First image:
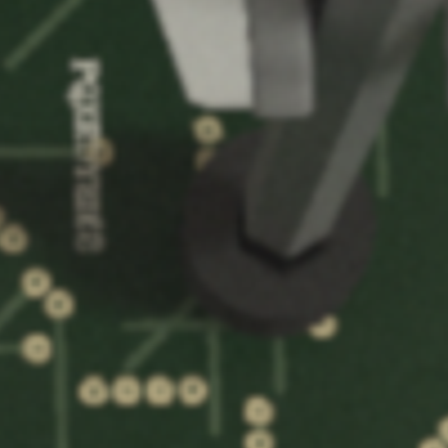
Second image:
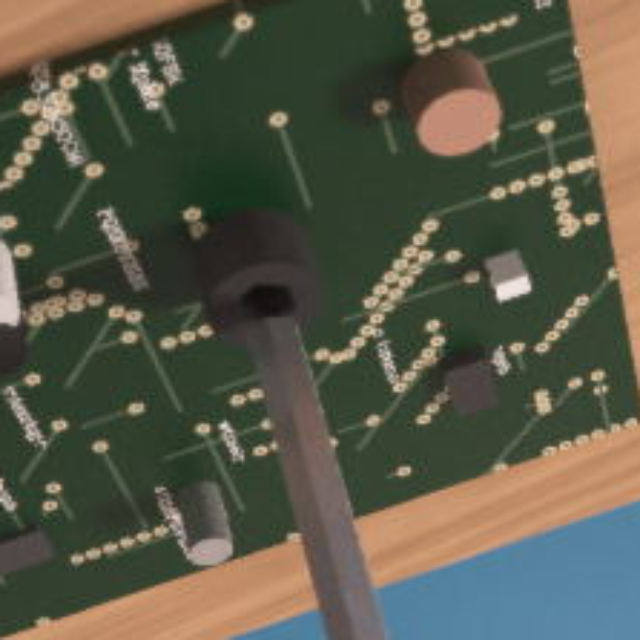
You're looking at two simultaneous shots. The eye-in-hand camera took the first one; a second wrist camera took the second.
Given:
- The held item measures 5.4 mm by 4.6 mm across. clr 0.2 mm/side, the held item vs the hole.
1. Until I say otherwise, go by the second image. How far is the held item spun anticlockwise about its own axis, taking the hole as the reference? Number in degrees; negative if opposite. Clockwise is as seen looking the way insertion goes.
0
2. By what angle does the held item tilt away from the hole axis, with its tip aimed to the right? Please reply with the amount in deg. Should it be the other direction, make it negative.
0
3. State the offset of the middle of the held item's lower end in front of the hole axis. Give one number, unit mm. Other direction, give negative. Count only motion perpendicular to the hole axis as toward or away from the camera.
0.0
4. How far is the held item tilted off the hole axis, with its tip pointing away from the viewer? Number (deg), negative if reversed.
0
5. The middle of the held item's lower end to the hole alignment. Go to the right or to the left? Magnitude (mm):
left, 0.1 mm
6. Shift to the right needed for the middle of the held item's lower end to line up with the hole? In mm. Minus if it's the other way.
-0.1
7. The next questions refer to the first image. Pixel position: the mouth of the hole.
(279, 223)
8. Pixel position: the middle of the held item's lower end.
(285, 212)
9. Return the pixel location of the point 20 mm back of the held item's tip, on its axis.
(315, 138)
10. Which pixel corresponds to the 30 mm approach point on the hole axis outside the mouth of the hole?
(324, 108)
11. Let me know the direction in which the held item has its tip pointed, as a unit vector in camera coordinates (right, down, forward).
[-0.11, 0.04, 0.99]
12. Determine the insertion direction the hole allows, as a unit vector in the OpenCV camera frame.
[-0.11, 0.04, 0.99]
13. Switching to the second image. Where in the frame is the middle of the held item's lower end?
(272, 331)
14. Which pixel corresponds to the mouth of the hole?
(264, 306)
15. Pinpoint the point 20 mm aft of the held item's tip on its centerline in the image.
(319, 499)
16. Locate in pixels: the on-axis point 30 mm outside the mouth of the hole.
(335, 561)
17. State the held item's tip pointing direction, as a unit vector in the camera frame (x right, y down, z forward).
[-0.24, -0.71, 0.66]
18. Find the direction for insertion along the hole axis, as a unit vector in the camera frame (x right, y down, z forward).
[-0.24, -0.71, 0.66]
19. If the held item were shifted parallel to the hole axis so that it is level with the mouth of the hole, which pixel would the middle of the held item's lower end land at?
(265, 305)
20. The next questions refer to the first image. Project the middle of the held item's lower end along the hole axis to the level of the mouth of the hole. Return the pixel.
(281, 223)
